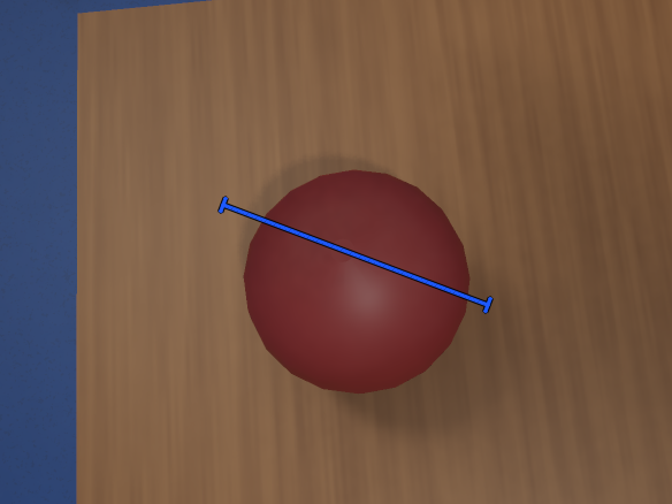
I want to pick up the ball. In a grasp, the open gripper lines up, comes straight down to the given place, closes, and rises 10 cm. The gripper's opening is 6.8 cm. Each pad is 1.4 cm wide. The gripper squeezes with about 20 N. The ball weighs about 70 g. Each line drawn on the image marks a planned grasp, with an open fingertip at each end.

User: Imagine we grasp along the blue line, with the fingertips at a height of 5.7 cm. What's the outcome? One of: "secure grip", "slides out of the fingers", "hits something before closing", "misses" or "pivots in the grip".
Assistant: slides out of the fingers
